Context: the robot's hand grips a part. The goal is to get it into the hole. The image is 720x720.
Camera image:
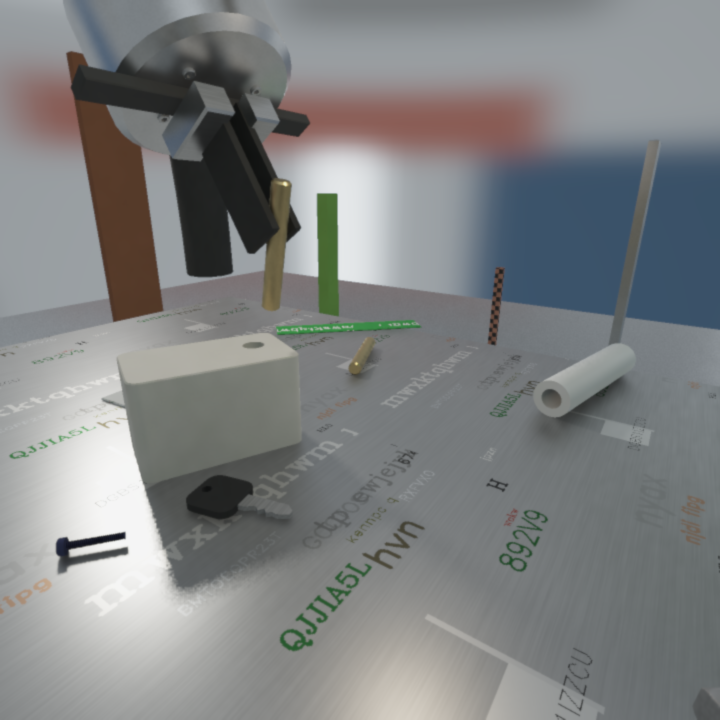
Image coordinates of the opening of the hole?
(253, 345)

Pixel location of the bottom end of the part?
(270, 307)

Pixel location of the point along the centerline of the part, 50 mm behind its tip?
(280, 199)

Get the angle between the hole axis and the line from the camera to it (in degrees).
72°

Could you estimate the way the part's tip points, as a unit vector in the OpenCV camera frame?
[-0.18, 0.84, 0.51]

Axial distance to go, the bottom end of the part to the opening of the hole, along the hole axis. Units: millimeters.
15.4 mm

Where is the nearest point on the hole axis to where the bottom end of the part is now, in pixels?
(251, 312)

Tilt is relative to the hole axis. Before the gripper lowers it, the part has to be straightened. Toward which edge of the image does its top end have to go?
Left

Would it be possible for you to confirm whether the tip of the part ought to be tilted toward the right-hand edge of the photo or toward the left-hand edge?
It ought to be tilted toward the right-hand edge.

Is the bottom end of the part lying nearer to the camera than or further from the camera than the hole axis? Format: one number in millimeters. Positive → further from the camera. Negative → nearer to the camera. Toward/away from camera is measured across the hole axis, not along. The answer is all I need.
7.1

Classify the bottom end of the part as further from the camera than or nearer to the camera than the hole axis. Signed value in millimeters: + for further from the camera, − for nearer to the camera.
7.1

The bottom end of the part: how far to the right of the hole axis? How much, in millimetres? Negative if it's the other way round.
8.9

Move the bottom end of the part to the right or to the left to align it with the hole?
Left

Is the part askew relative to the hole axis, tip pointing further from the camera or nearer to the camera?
Further

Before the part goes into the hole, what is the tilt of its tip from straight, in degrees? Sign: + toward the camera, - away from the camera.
-13°
